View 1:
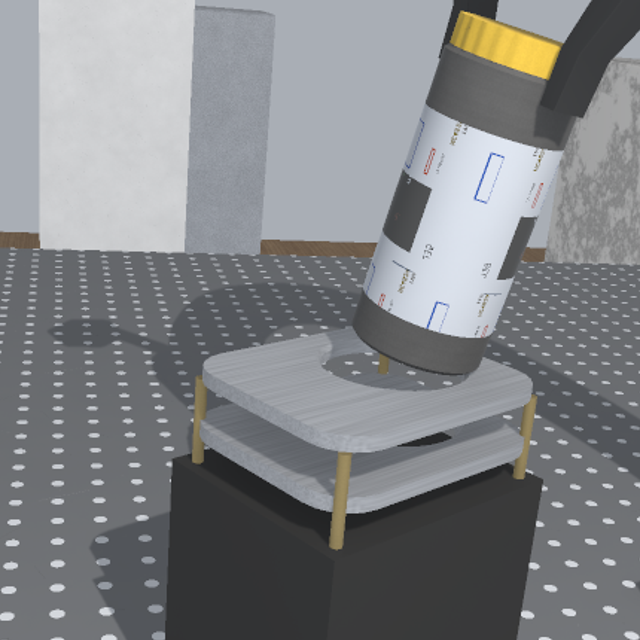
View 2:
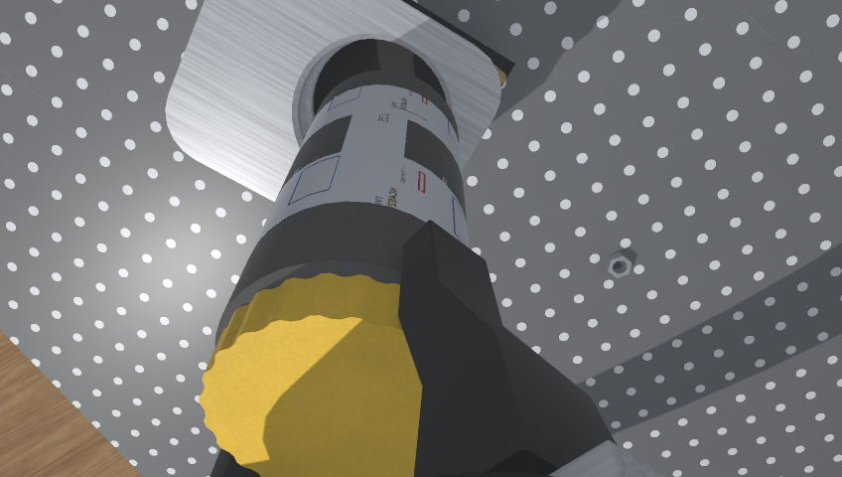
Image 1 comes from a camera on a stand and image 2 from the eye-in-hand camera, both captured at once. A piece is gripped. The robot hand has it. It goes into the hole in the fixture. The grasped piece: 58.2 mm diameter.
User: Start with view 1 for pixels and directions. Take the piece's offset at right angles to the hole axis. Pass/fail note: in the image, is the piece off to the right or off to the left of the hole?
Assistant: Off to the right
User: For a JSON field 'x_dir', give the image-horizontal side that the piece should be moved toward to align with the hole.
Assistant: left
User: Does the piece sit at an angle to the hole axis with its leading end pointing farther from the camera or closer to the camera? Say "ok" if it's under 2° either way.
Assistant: ok
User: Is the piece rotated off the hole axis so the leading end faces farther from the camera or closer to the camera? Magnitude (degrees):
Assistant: 1° farther
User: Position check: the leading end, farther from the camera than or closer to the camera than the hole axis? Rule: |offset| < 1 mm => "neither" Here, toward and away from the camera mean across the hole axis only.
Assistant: Farther
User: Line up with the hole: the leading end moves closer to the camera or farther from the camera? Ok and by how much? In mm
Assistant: 4.6 mm closer
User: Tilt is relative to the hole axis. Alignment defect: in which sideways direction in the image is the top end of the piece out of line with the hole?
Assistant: Right
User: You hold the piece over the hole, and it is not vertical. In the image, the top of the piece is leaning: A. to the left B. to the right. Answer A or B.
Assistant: B
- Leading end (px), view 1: (414, 345)
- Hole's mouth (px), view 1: (392, 362)
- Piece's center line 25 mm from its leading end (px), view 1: (433, 293)
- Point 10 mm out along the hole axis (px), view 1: (395, 340)
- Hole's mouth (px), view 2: (372, 119)
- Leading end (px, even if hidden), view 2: (386, 140)
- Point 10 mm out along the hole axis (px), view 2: (369, 123)
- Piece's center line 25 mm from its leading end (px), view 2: (381, 169)
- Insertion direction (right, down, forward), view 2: [0.04, -0.36, 0.93]
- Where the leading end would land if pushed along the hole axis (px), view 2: (387, 137)
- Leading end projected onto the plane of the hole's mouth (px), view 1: (412, 361)
